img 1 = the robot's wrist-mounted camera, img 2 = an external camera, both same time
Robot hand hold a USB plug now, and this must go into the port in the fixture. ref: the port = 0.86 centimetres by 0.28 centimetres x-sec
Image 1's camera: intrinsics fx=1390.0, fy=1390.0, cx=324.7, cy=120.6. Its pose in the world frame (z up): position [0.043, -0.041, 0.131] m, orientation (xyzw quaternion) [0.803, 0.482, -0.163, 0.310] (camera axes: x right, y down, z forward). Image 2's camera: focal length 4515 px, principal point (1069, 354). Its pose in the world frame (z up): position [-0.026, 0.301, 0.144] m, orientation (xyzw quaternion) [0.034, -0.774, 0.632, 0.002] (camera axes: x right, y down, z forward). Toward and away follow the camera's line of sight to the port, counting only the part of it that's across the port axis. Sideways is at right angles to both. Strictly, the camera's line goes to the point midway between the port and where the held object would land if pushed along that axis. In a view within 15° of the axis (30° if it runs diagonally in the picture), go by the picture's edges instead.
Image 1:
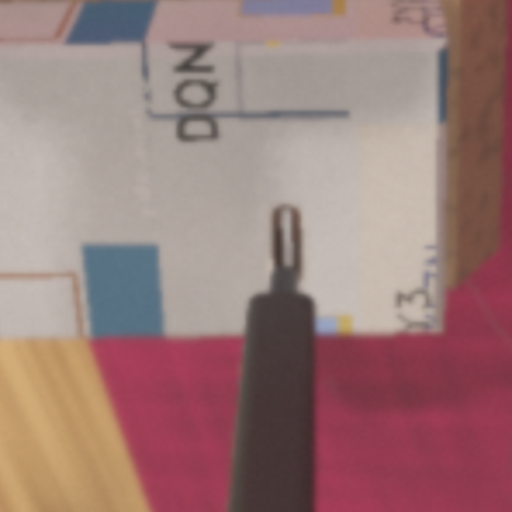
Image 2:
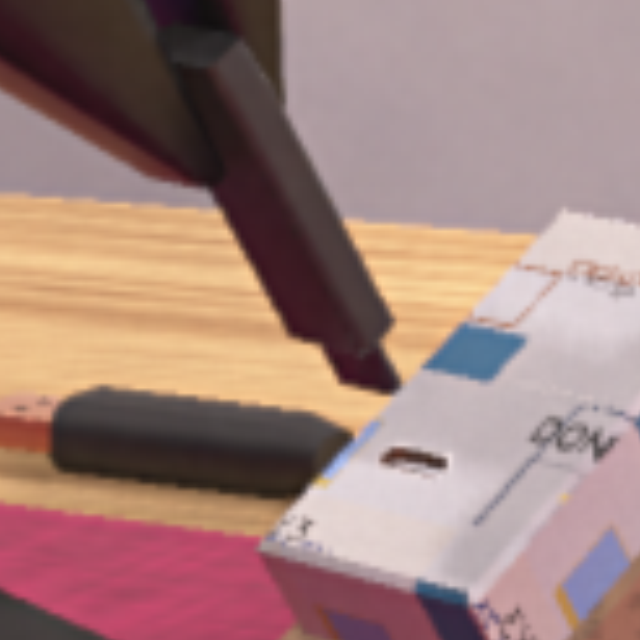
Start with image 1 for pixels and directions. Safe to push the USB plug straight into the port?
Yes. It's lined up and straight, so slide it straight in.
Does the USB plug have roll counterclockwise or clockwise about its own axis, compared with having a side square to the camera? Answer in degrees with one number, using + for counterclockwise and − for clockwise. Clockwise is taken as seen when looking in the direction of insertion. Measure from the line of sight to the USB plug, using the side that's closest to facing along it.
3.2
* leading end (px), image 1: (284, 306)
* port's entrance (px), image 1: (287, 246)
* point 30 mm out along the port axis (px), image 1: (276, 446)
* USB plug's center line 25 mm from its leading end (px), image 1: (275, 497)
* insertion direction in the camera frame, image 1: [0.00, -0.40, 0.92]
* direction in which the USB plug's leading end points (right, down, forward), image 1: [0.00, -0.40, 0.92]
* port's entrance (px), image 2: (414, 461)
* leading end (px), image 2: (371, 383)
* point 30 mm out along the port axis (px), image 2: (291, 233)
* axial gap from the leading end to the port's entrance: 10.6 mm
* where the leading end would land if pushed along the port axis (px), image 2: (413, 462)
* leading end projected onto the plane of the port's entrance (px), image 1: (288, 246)
